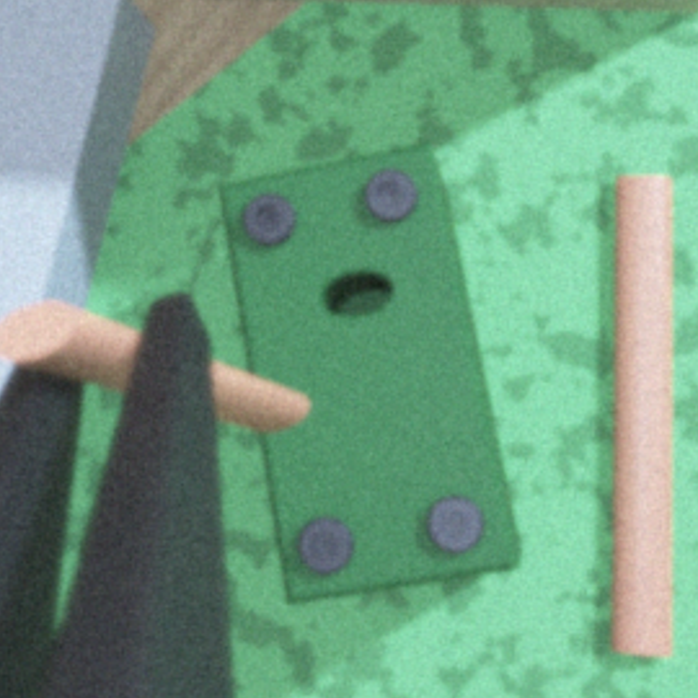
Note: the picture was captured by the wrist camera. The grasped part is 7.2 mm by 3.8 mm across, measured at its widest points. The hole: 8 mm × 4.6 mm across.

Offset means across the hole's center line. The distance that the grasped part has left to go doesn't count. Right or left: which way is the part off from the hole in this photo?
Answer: It's off to the left.

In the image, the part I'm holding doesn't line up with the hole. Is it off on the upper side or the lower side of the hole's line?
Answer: lower

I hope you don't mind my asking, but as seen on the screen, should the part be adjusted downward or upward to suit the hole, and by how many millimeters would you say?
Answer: Upward, 13.1 mm

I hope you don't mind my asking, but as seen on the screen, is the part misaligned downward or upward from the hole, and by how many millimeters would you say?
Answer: Downward, 13.1 mm

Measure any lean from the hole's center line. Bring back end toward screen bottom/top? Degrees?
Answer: Toward screen bottom, 3.4°

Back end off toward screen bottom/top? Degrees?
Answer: Toward screen top, 3.4°

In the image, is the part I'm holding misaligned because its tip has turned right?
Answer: Yes

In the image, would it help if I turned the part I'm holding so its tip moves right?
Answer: No

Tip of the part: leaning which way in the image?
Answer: Right

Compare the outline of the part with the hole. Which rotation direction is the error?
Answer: Counterclockwise
